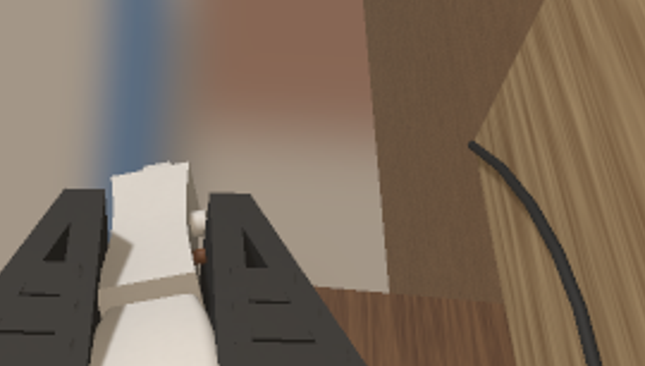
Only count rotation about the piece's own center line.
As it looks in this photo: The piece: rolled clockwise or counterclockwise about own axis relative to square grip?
Counterclockwise
